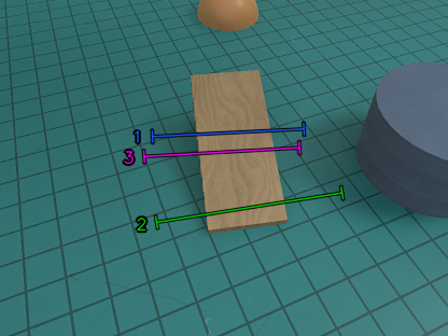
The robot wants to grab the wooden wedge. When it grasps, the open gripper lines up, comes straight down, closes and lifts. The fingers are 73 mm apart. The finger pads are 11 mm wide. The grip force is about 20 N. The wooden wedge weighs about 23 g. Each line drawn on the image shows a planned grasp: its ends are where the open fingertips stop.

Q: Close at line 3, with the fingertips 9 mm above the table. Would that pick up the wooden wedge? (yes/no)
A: yes
